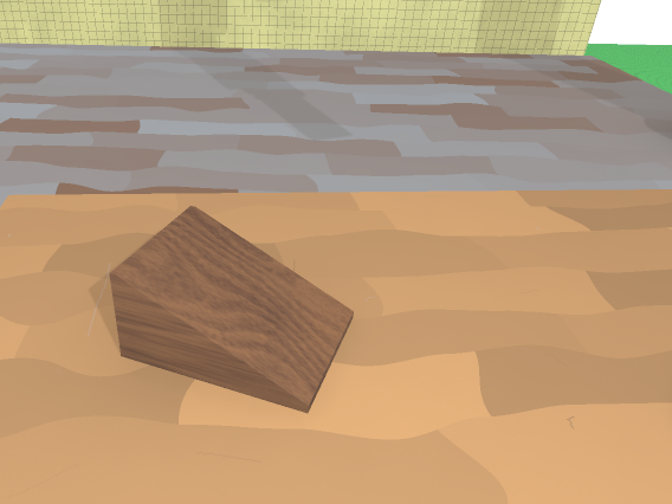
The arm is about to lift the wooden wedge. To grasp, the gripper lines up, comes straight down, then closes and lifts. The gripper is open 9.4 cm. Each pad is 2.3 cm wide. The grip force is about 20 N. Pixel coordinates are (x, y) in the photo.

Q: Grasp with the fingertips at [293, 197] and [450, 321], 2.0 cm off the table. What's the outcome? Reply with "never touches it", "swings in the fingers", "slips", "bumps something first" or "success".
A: never touches it
